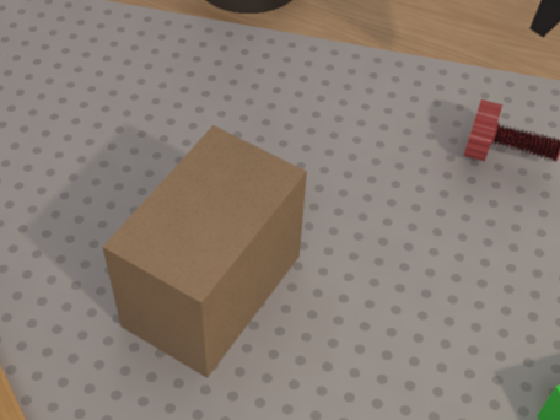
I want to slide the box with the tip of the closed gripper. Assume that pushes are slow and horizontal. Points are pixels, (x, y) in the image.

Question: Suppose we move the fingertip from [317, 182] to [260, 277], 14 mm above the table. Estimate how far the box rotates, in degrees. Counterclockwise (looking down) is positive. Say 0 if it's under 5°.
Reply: -36

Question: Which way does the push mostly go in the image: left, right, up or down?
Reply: down
